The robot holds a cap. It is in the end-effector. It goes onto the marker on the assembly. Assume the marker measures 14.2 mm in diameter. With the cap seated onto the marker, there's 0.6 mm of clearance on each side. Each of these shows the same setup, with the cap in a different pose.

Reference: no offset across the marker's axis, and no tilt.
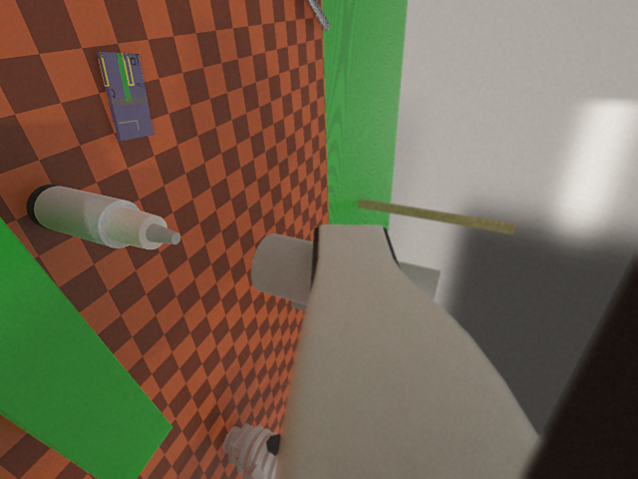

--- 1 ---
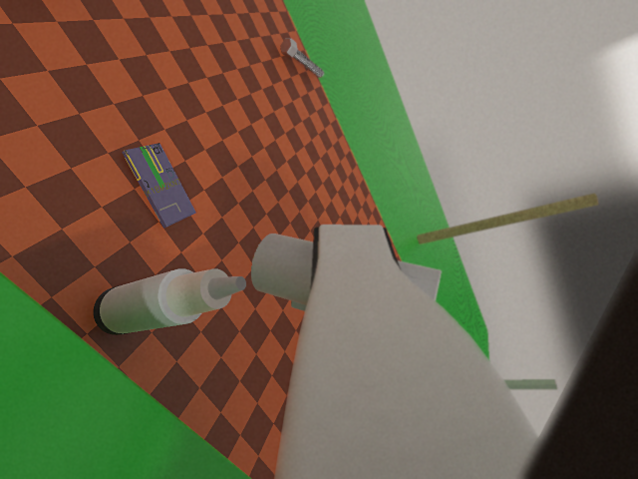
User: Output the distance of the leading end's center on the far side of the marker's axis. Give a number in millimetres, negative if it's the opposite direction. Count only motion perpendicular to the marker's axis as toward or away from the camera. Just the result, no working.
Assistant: 9.0
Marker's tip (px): [241, 283]

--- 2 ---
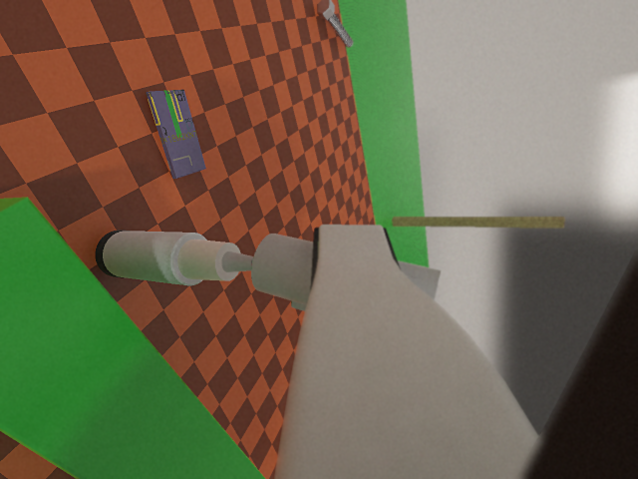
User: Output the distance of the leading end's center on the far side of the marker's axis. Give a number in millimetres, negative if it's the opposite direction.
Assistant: 1.5
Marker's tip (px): [255, 263]

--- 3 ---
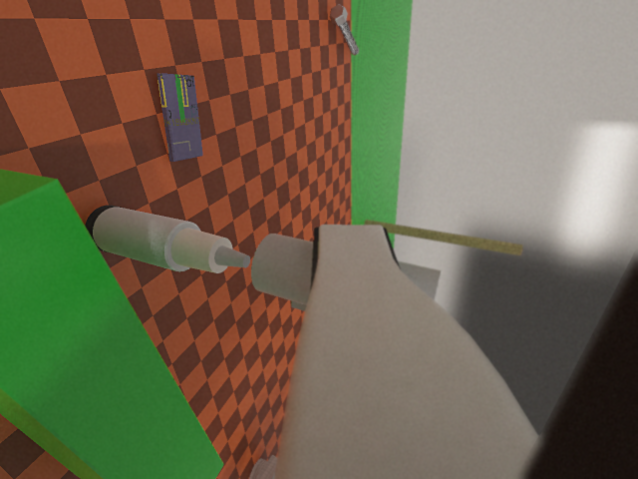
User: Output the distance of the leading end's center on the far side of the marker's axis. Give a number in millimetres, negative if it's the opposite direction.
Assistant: -4.2
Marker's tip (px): [246, 261]

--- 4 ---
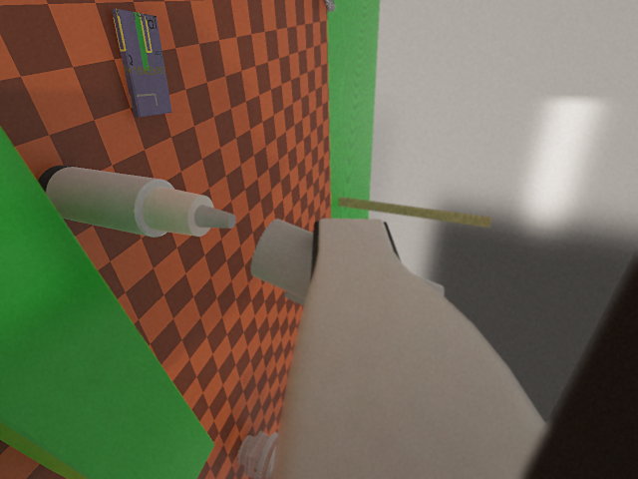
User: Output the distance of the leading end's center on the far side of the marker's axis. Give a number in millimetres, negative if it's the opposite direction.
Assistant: 4.4
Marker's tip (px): [232, 221]

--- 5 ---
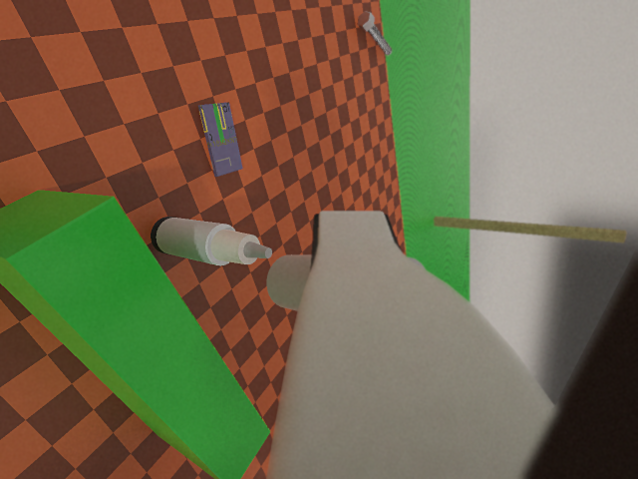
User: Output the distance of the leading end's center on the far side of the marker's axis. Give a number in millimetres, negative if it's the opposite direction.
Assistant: -6.9
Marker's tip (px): [268, 253]
